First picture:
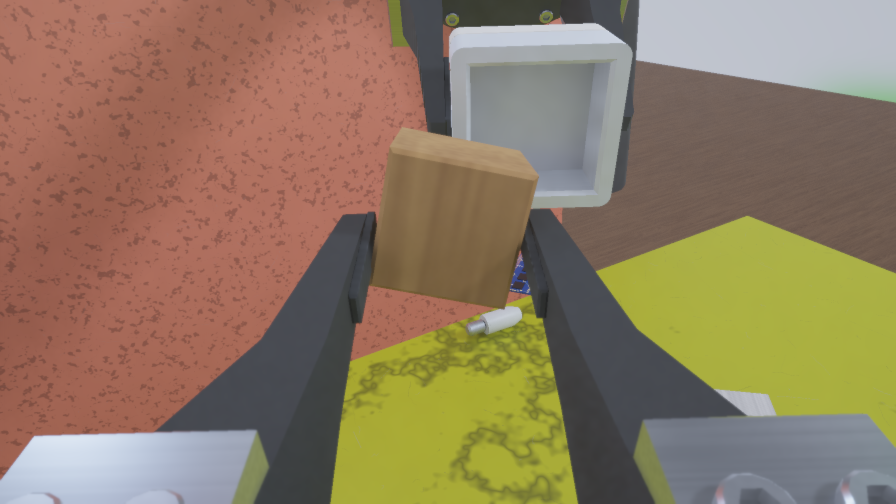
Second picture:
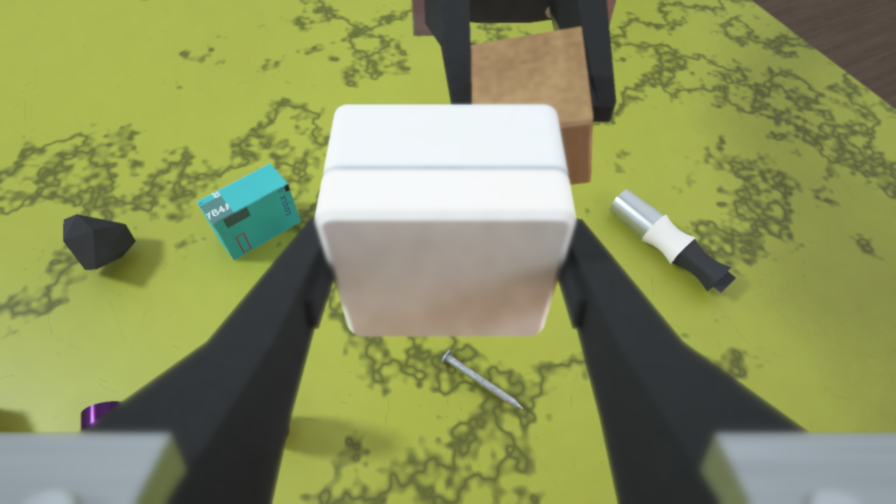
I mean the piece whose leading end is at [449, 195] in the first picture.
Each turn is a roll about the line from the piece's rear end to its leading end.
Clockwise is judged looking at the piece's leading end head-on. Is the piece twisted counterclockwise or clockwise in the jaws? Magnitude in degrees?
12.7° counterclockwise
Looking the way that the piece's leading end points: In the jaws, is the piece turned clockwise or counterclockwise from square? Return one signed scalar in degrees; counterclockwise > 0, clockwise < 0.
-12.7
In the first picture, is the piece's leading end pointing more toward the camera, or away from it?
away
